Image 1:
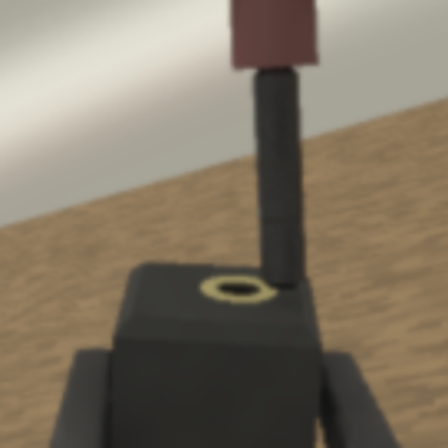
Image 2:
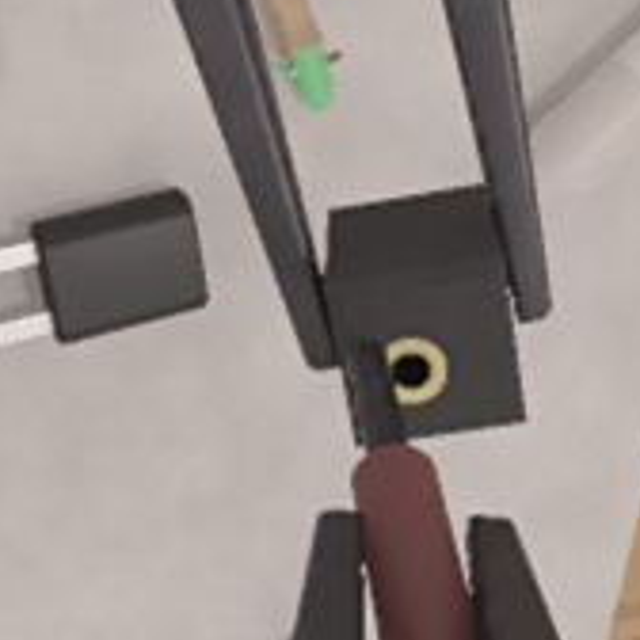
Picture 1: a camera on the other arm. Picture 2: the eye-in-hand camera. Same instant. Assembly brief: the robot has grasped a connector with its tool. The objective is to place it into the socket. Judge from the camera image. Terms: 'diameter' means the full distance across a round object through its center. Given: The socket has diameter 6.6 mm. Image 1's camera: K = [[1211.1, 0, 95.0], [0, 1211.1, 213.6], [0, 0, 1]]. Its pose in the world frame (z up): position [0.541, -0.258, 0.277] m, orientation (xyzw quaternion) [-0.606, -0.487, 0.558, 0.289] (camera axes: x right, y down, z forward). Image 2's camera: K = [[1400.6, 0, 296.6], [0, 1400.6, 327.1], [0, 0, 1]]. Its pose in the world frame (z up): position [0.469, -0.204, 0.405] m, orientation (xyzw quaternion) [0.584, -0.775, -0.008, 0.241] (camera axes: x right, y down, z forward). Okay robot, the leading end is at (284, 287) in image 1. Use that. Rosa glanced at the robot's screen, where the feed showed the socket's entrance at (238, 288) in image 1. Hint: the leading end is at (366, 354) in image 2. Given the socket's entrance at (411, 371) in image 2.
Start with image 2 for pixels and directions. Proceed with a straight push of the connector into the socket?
Not yet. Tilt the connector's tail end 6.0° left and 9.5° closer to the camera, pivoting on its leading end. Shift the connector 6.6 mm right and 4.1 mm farther from the camera. Then slide it straight in.
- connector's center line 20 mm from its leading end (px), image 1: (278, 141)
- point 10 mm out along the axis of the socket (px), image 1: (241, 221)
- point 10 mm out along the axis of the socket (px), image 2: (413, 400)
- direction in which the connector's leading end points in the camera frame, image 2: [-0.08, -0.54, 0.84]
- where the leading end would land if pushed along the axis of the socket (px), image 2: (366, 348)
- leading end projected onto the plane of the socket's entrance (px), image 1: (283, 302)
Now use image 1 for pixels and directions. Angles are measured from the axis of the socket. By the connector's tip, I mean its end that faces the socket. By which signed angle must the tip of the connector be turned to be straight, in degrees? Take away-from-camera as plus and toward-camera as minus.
+10.0°
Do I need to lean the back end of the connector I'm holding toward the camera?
Yes.
